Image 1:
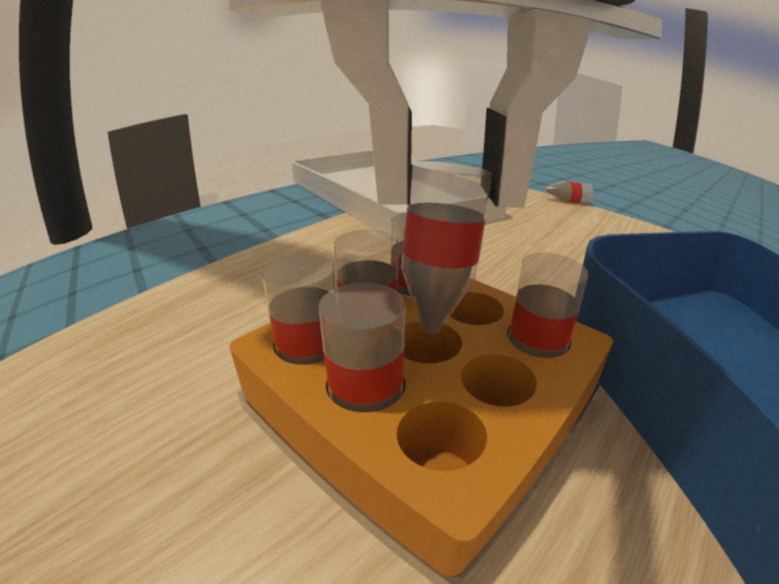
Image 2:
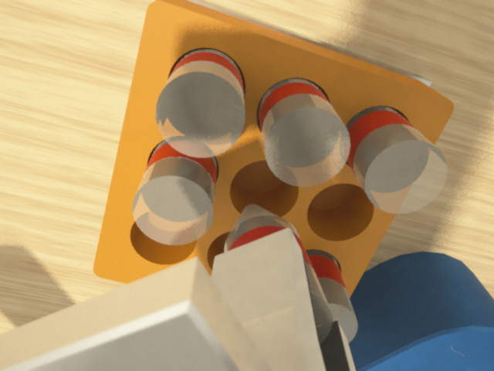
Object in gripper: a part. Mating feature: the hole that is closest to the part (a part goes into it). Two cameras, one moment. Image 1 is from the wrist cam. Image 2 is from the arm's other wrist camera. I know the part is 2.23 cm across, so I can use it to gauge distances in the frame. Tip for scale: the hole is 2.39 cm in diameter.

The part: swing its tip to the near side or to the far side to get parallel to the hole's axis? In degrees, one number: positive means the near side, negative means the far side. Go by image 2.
-3
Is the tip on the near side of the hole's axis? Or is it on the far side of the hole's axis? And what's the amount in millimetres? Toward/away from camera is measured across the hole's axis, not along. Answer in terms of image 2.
2.0 mm to the far side
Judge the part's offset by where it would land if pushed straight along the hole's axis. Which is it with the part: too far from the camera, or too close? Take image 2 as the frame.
Too far from the camera, 2.0 mm.
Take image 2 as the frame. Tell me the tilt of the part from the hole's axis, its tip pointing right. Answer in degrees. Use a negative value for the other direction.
-6
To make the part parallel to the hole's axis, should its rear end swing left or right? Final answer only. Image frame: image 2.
Left
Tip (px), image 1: (430,329)
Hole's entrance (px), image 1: (427,340)
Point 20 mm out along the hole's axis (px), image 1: (430,289)
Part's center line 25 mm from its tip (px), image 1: (440,254)
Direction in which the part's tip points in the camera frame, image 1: [-0.08, 0.90, 0.42]
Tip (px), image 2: (251,211)
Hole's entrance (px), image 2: (264,192)
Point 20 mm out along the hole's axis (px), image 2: (268,222)
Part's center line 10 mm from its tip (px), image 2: (256,228)
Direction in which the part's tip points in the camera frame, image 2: [-0.14, -0.48, 0.87]
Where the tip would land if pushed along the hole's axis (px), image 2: (250,198)
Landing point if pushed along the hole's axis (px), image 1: (429,350)
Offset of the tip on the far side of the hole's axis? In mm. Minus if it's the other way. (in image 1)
-5.2
